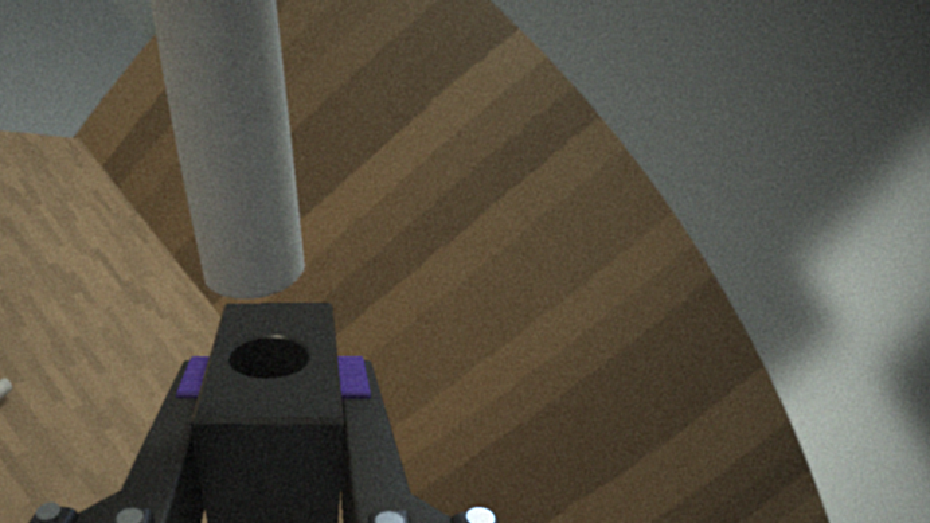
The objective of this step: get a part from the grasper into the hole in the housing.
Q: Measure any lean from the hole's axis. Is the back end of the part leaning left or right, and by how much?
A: Left, 6°
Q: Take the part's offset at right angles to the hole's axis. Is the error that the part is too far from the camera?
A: No
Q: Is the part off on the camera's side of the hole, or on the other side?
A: the camera's side
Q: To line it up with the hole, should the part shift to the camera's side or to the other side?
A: the other side
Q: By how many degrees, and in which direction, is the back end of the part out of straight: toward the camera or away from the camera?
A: 7°, toward the camera
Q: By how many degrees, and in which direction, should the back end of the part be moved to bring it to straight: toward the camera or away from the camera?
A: 7°, away from the camera
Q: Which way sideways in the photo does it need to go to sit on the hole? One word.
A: right
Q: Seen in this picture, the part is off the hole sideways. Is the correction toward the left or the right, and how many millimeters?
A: Toward the right, 2.1 mm
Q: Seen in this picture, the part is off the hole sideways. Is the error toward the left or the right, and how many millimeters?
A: Toward the left, 2.1 mm
